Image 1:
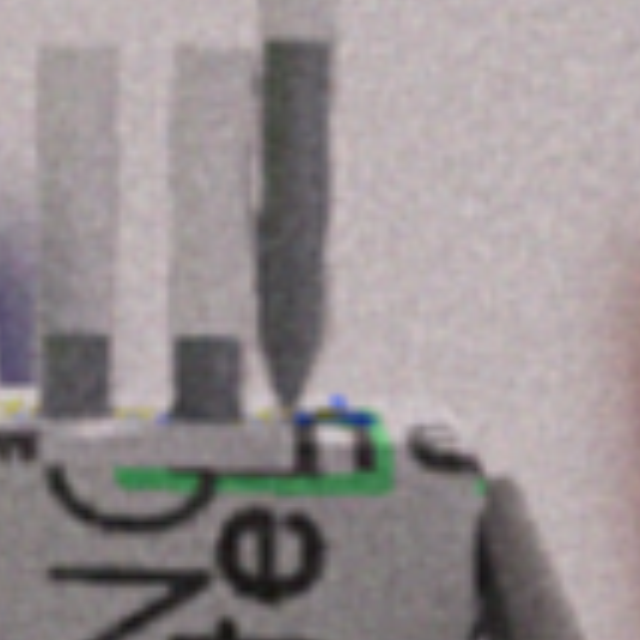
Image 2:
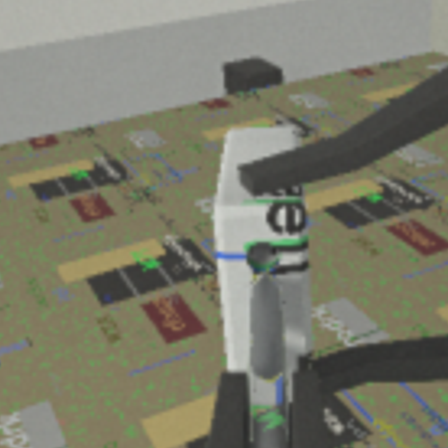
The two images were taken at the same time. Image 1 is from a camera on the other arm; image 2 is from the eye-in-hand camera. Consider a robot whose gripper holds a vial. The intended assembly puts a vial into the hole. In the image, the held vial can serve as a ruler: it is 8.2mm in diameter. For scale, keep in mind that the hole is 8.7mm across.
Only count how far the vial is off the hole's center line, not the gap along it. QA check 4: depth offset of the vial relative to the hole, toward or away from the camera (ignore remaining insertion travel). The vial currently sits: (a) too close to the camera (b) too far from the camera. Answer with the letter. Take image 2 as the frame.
b
